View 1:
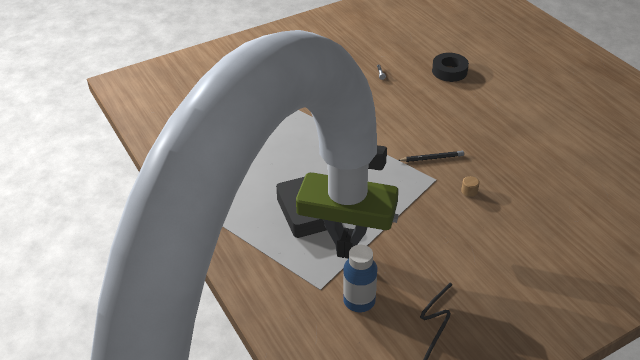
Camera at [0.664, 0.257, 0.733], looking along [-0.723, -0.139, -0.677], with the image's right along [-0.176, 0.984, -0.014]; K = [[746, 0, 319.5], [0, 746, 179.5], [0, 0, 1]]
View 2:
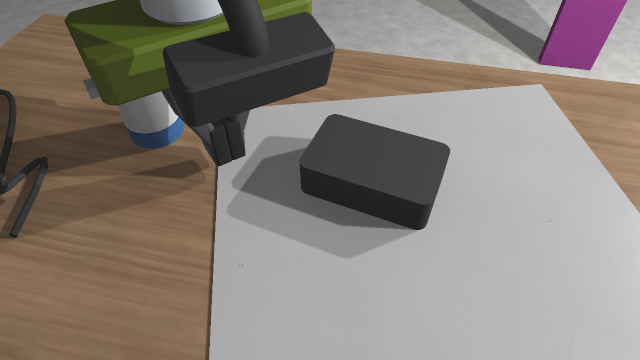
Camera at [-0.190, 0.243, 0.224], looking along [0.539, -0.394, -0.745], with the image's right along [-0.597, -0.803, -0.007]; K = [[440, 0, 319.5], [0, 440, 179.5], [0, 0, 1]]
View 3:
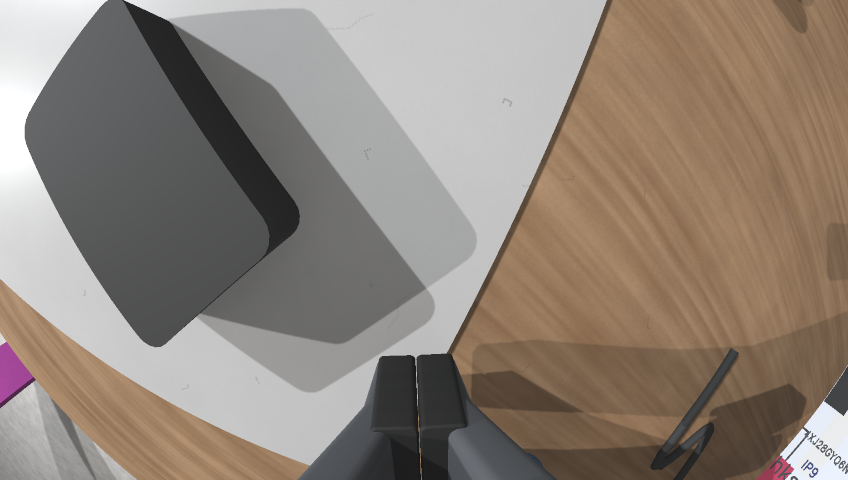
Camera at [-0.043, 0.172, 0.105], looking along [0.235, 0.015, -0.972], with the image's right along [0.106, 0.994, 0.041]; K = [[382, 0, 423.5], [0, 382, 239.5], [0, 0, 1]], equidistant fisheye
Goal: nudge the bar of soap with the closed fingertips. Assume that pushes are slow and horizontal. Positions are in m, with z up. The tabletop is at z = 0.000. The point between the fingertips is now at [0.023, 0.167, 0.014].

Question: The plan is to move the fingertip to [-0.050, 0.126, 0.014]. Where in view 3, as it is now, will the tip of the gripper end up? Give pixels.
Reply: [225, 150]

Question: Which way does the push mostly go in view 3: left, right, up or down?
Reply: up

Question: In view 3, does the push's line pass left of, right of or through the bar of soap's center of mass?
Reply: Right of it

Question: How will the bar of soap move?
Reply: It slides, and turns counterclockwise by about 25° (seen from above).
